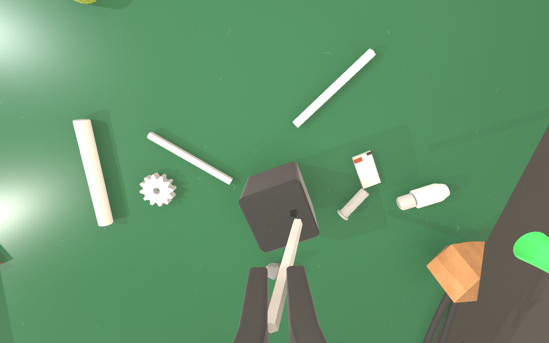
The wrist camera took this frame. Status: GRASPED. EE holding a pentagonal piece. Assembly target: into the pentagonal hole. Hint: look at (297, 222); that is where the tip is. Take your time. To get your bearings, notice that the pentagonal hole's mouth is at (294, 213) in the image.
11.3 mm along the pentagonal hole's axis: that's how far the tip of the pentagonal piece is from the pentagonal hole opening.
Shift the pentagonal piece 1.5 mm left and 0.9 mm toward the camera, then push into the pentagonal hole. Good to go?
No. Tilt the pentagonal piece's rear end 12° right, pivoting on its tip. Twist it 20° counterclockwise, as seen from its rear end. Then make that move, and push it straight in.
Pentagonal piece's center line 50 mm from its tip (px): (283, 275)
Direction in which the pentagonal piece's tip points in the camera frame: [0.21, -0.36, 0.91]
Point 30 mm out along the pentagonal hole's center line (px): (296, 236)
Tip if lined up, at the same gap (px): (295, 221)
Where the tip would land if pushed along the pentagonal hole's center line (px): (296, 214)
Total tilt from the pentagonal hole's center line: 12°
